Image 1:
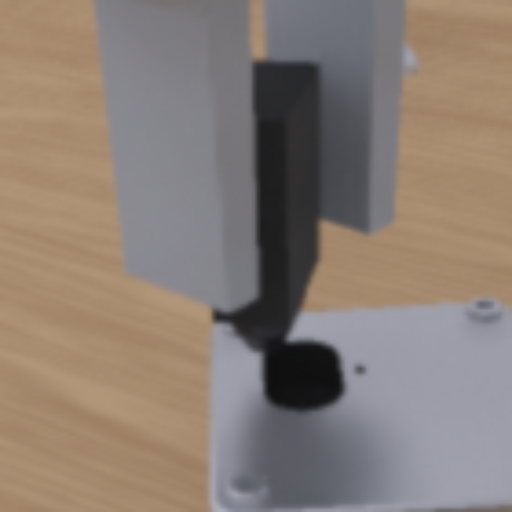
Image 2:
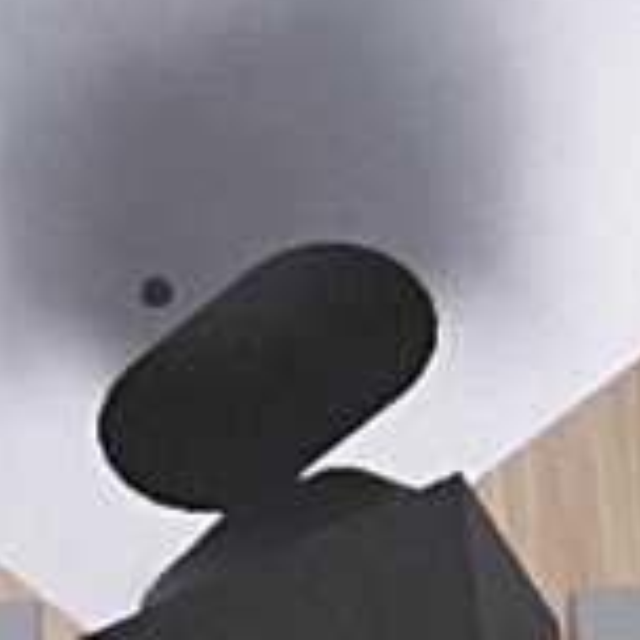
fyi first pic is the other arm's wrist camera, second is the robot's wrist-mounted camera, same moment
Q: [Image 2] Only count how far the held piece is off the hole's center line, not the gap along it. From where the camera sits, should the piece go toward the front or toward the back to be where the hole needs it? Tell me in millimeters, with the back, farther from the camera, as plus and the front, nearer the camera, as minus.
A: -5.7 mm
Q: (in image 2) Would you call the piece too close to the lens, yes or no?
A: No
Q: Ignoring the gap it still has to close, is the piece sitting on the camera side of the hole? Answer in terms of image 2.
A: No
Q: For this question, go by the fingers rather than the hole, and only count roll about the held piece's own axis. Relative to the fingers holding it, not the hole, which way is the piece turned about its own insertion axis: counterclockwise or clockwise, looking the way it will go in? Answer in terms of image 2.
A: Counterclockwise
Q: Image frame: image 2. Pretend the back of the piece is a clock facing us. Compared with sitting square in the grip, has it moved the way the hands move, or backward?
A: It has moved backward, 28°.
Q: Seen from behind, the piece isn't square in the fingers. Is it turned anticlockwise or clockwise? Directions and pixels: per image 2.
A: anticlockwise
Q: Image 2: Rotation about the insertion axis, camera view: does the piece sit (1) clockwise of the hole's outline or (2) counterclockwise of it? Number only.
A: 1
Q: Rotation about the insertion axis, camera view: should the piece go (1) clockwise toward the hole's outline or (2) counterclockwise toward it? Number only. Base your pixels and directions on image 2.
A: 2
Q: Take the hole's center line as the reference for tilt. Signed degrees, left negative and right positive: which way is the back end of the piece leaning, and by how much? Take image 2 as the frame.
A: -2°
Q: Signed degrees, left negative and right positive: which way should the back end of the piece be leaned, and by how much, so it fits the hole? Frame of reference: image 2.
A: +2°
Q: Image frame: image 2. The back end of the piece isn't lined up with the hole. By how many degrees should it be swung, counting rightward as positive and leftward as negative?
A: +2°
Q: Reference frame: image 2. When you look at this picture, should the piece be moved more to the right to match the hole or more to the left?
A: left
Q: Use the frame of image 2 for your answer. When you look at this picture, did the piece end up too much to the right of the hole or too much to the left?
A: right
